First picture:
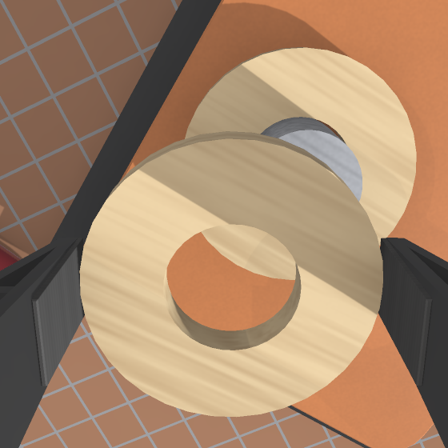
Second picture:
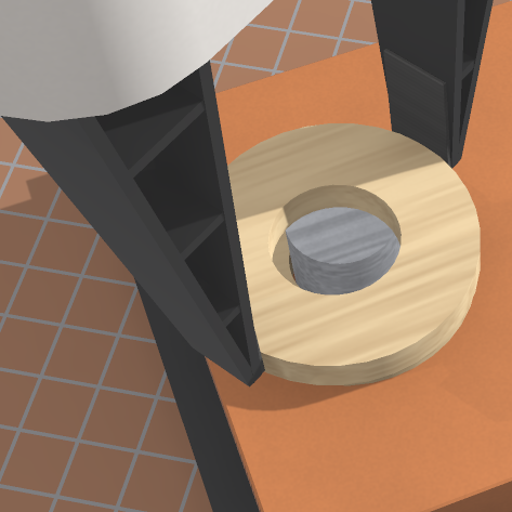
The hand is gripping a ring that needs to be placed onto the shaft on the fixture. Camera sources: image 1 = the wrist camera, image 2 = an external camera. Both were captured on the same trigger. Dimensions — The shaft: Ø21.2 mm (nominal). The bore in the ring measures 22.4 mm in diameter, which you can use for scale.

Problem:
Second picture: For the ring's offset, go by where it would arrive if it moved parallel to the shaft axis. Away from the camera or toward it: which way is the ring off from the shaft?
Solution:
toward
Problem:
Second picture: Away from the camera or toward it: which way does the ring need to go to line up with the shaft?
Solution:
away
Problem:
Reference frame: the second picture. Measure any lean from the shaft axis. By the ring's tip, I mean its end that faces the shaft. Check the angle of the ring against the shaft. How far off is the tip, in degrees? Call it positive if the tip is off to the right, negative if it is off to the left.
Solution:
-2°
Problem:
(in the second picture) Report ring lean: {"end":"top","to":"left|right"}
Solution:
{"end":"top","to":"right"}
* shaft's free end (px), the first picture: (306, 186)
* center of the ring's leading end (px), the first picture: (231, 273)
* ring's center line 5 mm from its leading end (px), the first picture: (232, 285)
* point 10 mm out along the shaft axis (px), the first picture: (312, 200)
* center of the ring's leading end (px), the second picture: (337, 260)
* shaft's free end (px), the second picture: (341, 215)
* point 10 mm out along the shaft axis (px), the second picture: (336, 184)
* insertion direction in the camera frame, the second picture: [0.00, 0.56, 0.83]
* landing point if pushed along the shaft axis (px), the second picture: (343, 300)
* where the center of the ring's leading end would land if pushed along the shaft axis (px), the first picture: (231, 247)
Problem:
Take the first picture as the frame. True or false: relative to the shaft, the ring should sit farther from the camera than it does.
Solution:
False
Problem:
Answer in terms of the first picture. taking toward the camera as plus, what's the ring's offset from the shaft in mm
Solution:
-9.0 mm
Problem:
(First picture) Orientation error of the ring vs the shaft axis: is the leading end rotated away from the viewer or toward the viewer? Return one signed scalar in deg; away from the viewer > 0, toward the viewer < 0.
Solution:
-1
